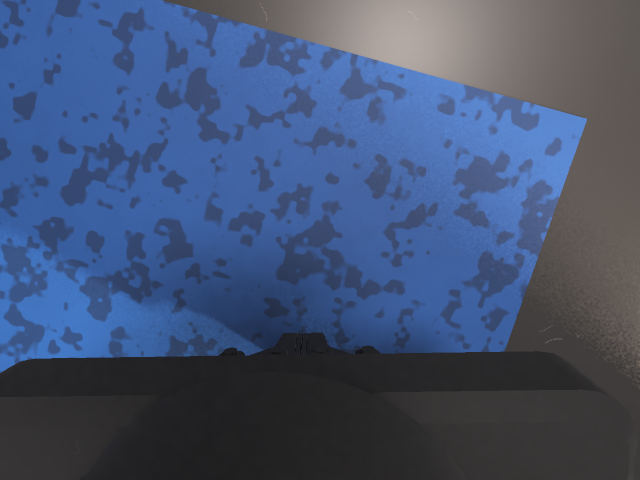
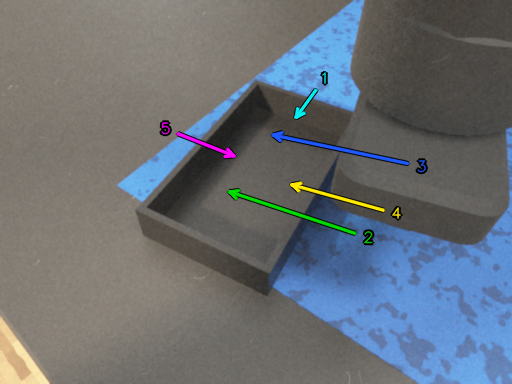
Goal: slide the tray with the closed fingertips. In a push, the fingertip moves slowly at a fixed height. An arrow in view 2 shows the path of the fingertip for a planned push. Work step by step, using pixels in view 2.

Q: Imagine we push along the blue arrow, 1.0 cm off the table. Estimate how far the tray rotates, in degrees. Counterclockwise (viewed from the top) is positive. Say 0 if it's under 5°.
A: Center of mass: (260, 174)
Path: (407, 163) to (273, 135)
Looking along the push, its line passes 3.5 cm right of the center of mass.
Pushing on the right turns it counterclockwise.
Answer: 32
